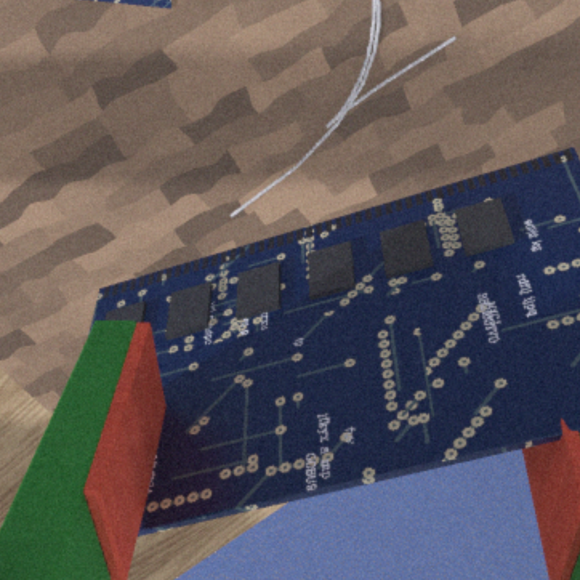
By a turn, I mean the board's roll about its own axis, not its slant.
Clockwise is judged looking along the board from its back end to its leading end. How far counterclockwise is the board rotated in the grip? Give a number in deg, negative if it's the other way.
18
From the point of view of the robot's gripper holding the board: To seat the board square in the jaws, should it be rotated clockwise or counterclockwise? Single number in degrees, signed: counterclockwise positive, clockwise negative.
-18
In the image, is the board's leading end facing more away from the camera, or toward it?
away
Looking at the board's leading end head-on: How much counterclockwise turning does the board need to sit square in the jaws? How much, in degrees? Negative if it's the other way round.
18
